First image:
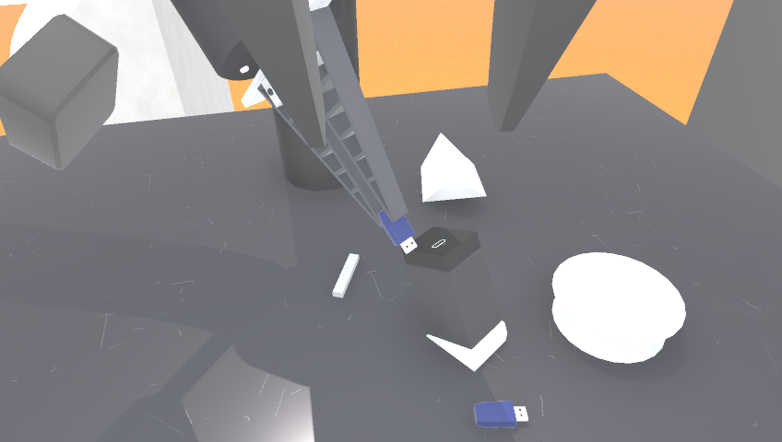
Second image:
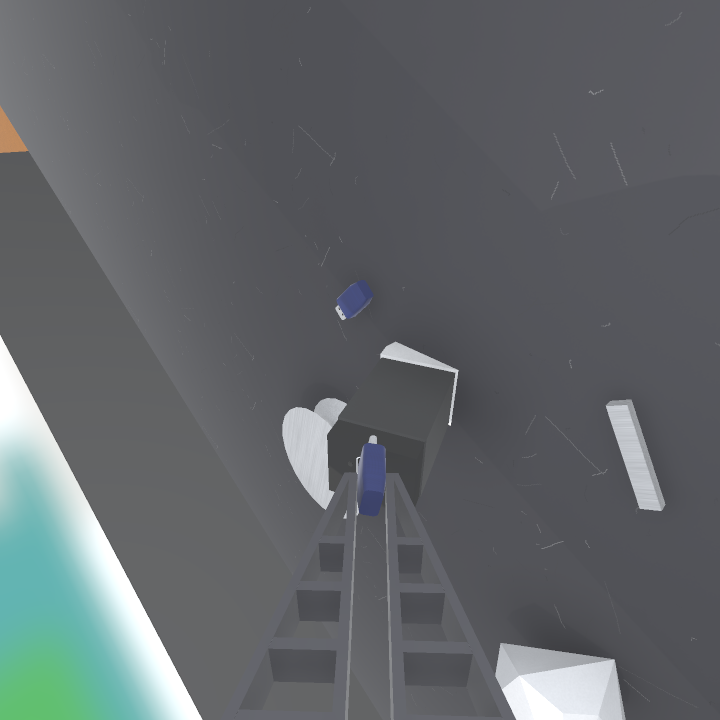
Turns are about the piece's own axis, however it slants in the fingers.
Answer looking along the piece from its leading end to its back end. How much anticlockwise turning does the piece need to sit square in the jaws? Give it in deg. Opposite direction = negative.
-11.0

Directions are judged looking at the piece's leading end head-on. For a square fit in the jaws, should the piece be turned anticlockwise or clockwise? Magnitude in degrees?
11.0° clockwise

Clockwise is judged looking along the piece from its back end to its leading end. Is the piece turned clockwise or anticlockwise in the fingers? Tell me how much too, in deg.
11.0° clockwise
